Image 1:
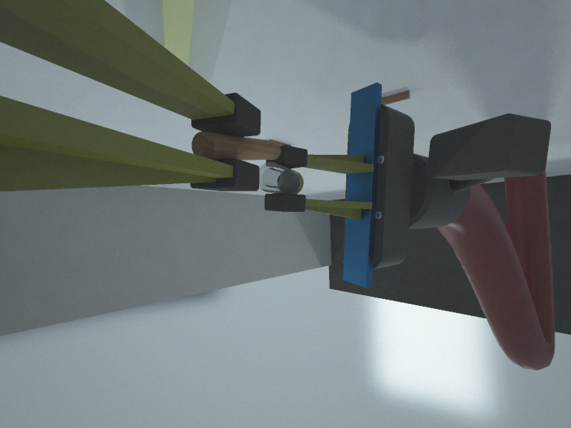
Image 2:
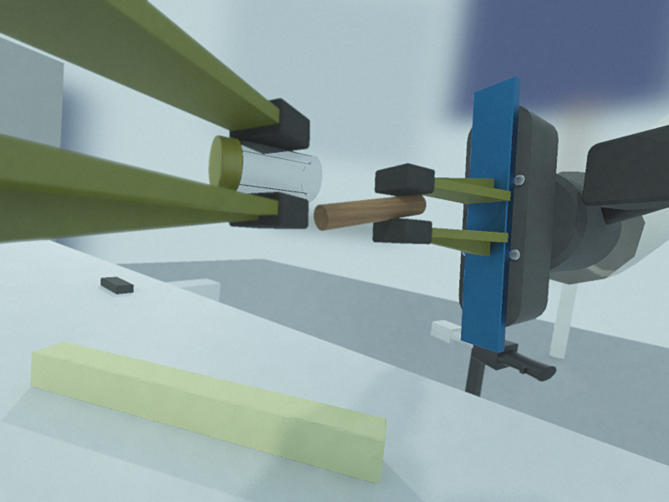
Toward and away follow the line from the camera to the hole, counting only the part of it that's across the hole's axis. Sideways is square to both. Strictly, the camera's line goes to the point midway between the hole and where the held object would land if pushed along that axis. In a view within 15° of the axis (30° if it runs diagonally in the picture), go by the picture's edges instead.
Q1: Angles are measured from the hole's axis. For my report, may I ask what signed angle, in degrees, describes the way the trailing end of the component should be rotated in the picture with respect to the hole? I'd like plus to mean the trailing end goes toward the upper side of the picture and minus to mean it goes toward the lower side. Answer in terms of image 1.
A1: +10°

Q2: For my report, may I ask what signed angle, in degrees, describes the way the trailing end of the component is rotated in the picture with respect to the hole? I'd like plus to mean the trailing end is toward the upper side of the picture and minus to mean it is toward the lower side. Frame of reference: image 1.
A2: -10°

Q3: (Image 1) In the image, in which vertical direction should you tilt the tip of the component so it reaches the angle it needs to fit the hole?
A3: Down

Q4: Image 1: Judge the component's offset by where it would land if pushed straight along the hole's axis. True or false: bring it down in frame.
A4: True

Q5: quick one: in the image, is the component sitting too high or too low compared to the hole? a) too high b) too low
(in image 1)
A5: a

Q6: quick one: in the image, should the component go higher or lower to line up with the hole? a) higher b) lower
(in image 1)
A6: b
